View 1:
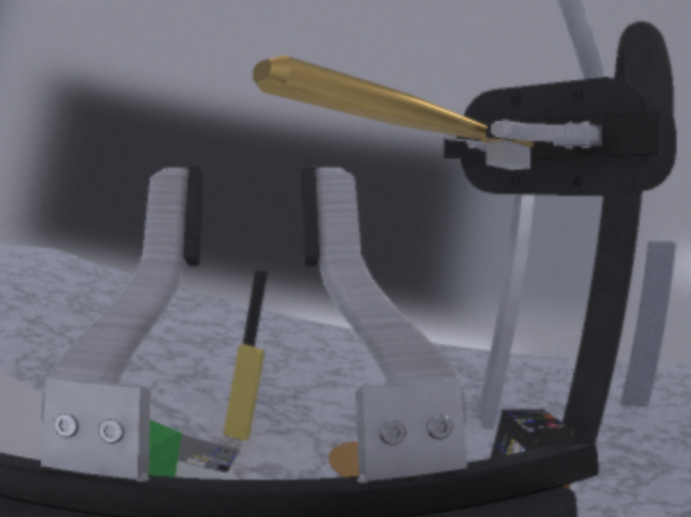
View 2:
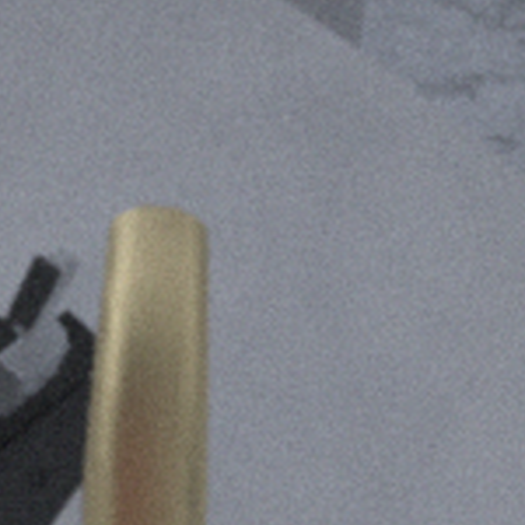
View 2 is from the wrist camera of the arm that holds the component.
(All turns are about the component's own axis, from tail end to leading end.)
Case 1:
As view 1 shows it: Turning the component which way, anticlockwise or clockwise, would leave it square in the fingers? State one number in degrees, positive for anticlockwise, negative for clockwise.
-4
